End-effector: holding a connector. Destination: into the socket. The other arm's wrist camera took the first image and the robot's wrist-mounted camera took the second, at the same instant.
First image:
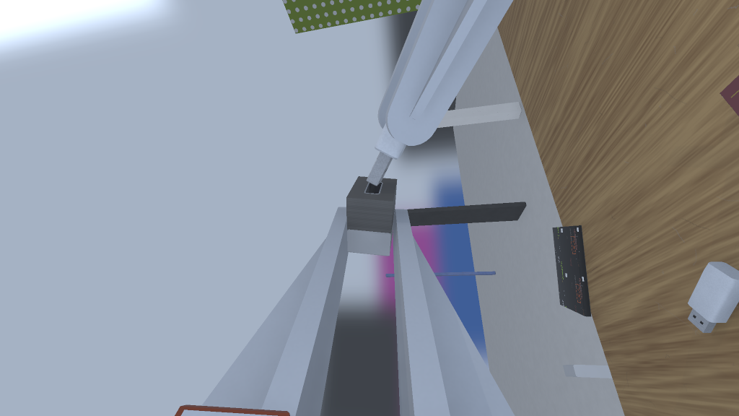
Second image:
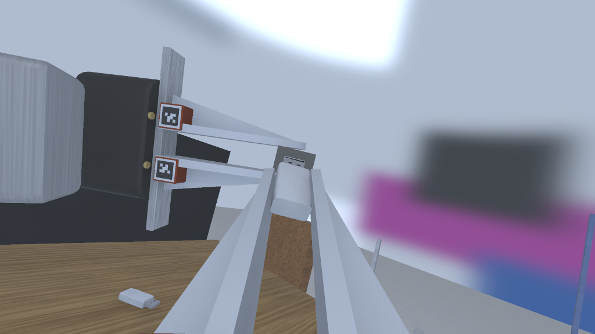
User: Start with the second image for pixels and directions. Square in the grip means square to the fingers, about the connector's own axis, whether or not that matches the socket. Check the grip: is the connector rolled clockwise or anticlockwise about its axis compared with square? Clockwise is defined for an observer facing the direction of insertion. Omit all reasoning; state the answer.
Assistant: clockwise

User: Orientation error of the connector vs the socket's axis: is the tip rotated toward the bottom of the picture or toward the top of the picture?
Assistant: up

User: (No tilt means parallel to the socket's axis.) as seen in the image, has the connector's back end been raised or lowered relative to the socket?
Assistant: it's been lowered.

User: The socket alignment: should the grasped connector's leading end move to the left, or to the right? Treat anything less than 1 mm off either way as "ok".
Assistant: ok
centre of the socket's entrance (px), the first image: (374,187)
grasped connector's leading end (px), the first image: (373,181)
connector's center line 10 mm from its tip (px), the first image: (385,158)
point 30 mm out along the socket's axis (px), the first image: (376,105)
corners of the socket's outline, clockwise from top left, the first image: (369,181), (382,182), (378,193), (365,192)
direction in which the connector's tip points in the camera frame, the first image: [-0.43, 0.85, 0.32]
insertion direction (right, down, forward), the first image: [-0.02, 0.89, 0.45]
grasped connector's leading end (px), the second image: (293,162)
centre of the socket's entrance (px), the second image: (293,163)
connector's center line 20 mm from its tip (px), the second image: (292,179)
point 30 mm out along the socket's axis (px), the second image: (288,164)
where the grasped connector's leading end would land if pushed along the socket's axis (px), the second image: (293,162)
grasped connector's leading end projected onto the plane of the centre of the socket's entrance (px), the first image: (373,187)

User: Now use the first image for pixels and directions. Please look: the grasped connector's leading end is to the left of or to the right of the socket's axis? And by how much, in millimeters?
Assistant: 0 mm
